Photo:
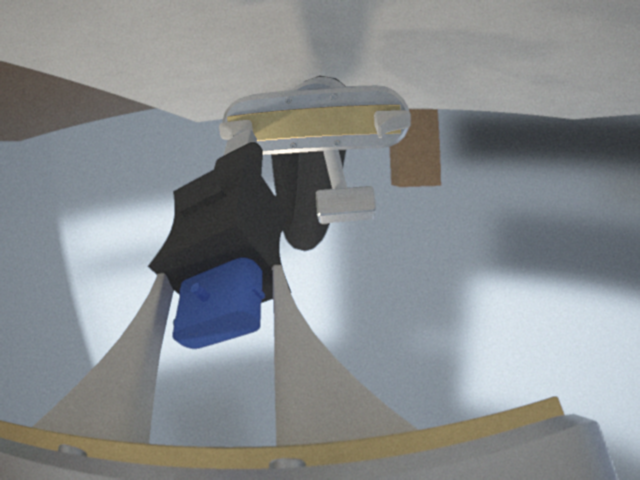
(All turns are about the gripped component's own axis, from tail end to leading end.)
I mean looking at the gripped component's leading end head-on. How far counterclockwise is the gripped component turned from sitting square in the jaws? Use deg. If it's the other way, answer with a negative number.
-23
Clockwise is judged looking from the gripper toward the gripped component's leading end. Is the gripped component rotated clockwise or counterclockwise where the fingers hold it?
Counterclockwise
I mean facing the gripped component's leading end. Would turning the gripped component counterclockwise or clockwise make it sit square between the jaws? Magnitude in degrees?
23 degrees counterclockwise
